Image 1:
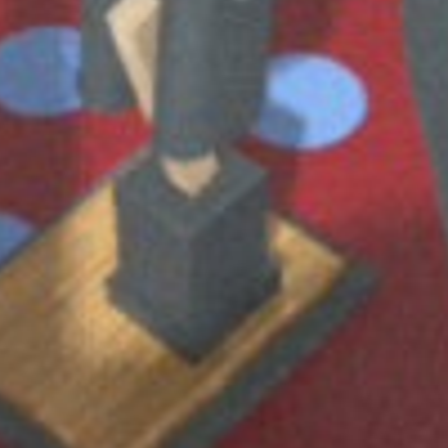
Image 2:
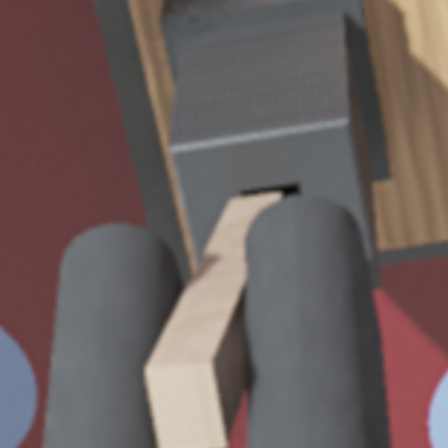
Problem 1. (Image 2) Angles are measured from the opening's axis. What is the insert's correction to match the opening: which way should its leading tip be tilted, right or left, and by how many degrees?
Left, 6 degrees
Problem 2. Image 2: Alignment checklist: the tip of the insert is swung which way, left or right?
right
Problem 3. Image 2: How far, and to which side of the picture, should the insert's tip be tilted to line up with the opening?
6° to the left
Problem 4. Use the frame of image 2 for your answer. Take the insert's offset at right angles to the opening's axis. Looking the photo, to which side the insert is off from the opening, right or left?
Left
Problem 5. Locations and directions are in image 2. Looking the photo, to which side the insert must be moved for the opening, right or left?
Right
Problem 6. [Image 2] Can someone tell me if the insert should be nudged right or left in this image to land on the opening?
It should be nudged right.
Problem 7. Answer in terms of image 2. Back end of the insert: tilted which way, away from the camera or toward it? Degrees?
Toward the camera, 15°
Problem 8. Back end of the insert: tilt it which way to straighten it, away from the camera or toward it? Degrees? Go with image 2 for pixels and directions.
Away from the camera, 15°
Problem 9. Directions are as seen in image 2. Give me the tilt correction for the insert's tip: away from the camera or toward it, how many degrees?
Toward the camera, 15°
